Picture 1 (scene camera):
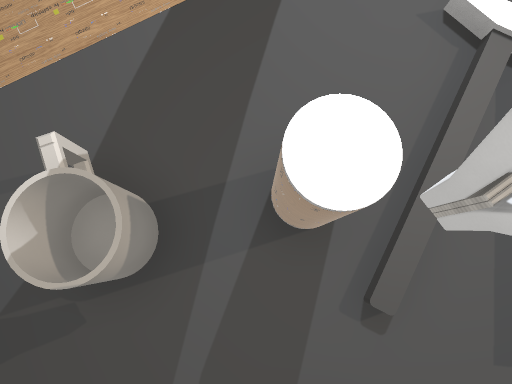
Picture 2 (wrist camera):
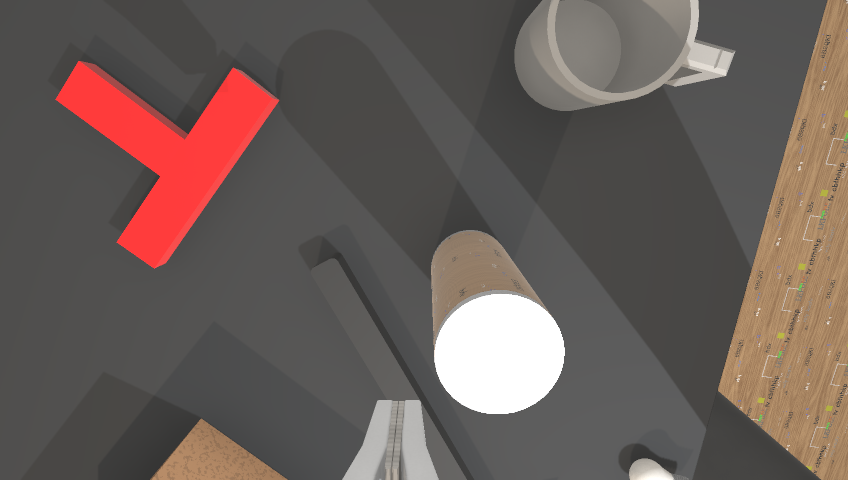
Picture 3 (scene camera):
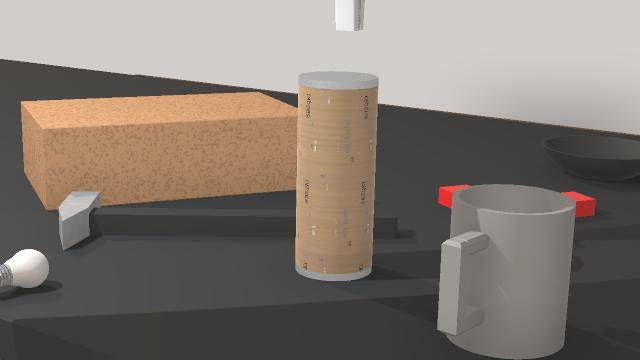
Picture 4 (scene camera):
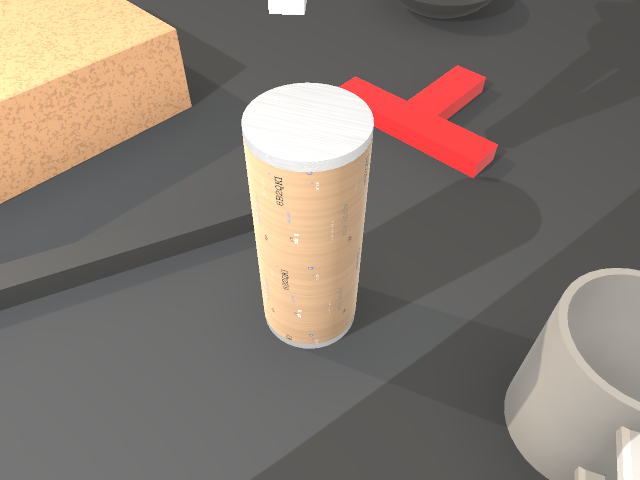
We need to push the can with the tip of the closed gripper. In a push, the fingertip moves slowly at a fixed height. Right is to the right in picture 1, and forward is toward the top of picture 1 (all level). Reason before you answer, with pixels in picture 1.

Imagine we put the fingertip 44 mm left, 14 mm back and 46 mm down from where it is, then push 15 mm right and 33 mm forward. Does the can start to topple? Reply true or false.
Center of mass: [318, 179]
Path: [310, 244] to [339, 175]
The push is 115 mm up, and the edge of the base is 26 mm past the center of mass.
Tipping takes table friction over about 0.2, and most tables have more.
Answer: true
